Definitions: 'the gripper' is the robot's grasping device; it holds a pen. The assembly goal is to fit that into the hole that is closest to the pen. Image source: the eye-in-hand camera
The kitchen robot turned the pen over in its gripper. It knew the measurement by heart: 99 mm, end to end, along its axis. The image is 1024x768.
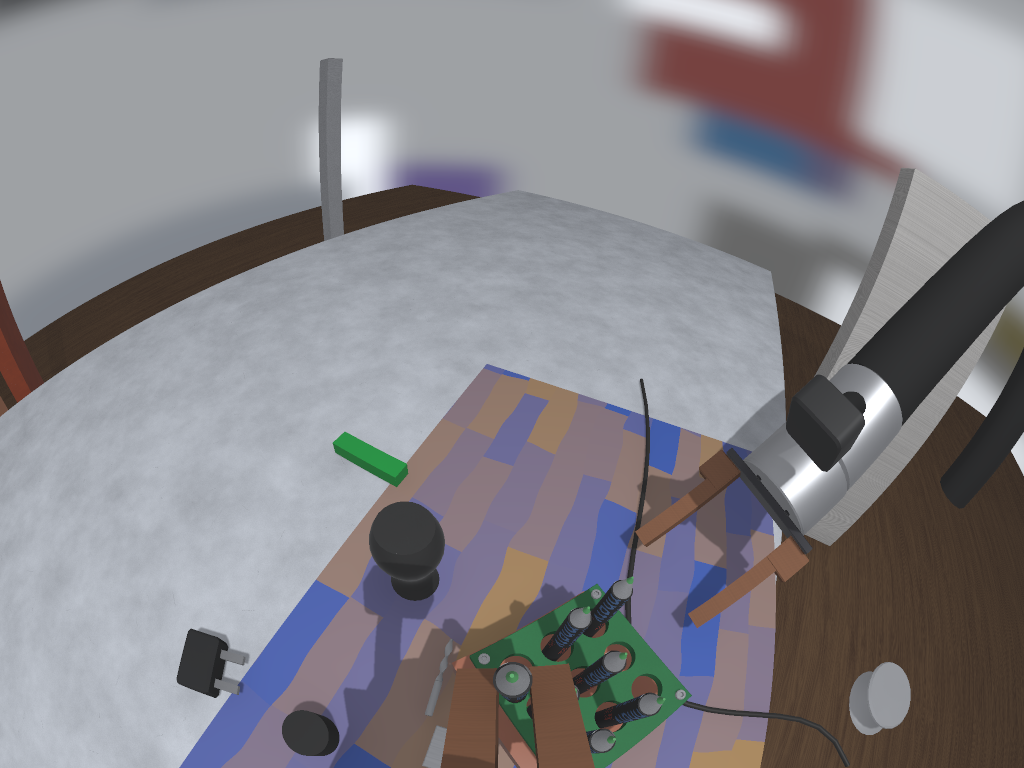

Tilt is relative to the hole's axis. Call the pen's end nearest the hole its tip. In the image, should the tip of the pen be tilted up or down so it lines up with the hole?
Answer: down
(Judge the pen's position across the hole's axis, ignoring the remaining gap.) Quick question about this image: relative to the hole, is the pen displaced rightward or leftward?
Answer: It's displaced leftward.
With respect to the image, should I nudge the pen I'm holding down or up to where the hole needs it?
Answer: up
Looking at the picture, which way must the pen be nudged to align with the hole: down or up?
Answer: Up
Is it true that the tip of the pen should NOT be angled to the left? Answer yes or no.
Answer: no
